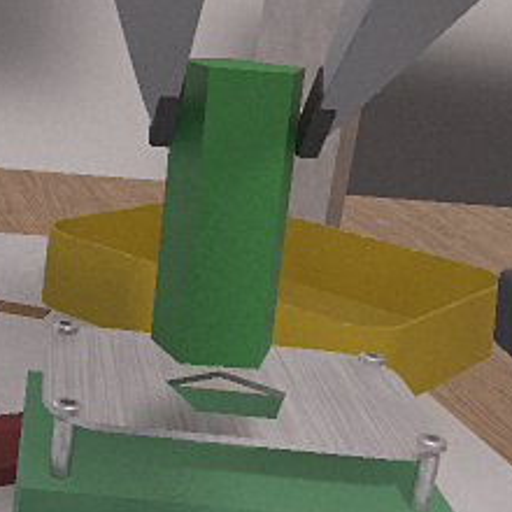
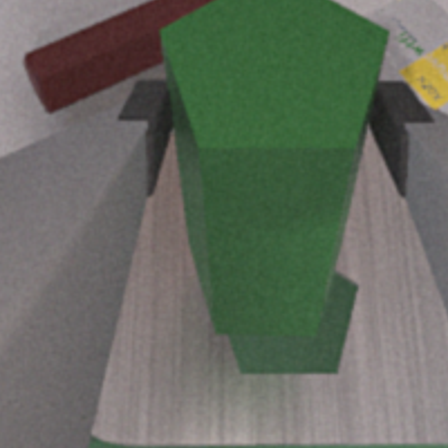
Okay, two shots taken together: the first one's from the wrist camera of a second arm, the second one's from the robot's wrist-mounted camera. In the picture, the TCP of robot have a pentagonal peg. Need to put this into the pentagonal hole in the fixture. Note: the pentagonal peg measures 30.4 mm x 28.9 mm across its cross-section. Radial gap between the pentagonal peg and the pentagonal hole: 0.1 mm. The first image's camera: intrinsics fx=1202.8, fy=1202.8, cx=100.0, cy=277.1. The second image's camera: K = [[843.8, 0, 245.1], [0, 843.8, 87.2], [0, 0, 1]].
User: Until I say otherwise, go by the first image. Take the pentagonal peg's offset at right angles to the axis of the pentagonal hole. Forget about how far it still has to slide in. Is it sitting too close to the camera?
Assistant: No
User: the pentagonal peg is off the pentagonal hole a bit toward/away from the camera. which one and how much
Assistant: away, 3.5 mm
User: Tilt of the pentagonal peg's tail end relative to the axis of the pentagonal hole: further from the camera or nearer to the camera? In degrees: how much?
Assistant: further, 1°
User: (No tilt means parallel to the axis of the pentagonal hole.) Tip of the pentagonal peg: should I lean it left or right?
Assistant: Left.
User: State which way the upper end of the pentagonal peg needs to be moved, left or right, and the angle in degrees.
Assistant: Right, 2 degrees
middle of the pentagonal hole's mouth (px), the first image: (228, 394)
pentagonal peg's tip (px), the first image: (212, 349)
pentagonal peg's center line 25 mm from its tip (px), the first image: (223, 250)
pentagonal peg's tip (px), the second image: (265, 270)
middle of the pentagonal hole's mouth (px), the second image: (286, 308)
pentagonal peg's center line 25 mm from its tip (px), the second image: (267, 213)
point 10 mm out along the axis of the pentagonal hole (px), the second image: (290, 291)
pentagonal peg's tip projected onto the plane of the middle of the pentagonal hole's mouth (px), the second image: (262, 287)
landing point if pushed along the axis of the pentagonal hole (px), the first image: (207, 385)
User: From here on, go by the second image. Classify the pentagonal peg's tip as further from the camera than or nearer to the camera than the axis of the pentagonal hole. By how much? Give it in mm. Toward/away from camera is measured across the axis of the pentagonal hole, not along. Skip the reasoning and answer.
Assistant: further, 3.3 mm
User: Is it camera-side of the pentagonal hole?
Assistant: No.
